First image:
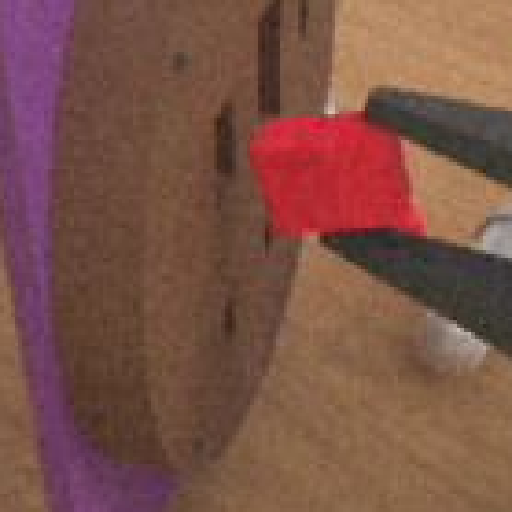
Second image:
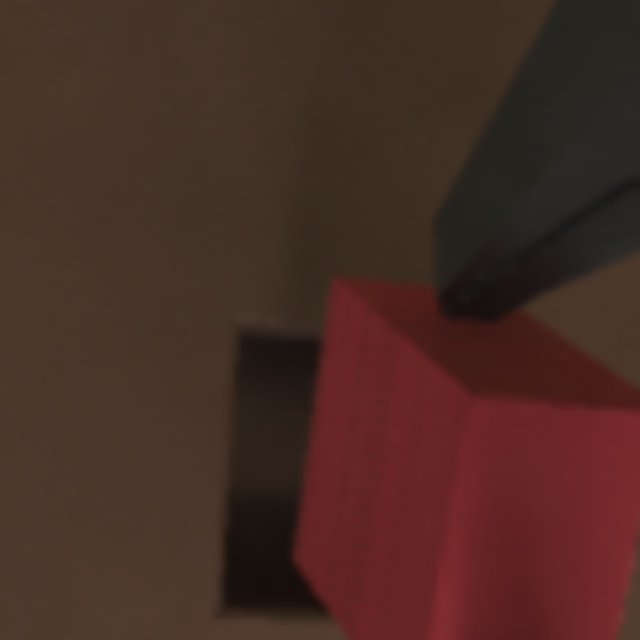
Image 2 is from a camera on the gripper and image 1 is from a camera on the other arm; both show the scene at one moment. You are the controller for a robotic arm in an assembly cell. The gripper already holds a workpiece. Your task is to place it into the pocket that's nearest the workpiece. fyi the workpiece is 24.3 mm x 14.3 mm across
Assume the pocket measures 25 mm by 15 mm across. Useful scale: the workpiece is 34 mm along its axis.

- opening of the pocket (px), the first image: [225, 149]
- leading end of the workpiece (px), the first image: [266, 178]
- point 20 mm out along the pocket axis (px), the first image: [304, 161]
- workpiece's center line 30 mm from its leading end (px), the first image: [384, 167]
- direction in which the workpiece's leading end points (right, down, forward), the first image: [-0.96, 0.09, 0.27]
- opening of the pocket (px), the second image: [312, 473]
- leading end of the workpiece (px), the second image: [392, 425]
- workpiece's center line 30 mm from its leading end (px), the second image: [518, 553]
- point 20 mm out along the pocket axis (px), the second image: [389, 486]
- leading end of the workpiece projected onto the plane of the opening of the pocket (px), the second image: [348, 422]
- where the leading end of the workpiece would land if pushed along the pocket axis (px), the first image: [222, 171]
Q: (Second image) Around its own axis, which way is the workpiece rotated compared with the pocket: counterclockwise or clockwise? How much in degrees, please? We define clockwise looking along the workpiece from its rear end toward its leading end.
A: counterclockwise, 1°
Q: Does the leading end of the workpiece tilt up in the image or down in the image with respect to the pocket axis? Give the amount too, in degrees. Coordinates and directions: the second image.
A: up, 16°
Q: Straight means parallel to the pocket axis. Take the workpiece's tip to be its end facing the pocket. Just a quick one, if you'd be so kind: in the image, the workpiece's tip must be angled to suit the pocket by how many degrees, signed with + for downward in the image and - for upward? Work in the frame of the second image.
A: +16°
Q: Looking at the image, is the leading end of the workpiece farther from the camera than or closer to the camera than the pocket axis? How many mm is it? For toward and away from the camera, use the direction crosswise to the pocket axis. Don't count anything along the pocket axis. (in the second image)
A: farther, 2.9 mm
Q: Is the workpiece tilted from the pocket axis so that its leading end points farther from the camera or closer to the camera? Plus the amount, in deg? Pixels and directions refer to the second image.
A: 0°
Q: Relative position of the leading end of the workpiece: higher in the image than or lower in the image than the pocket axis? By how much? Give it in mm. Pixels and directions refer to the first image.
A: lower, 5.7 mm
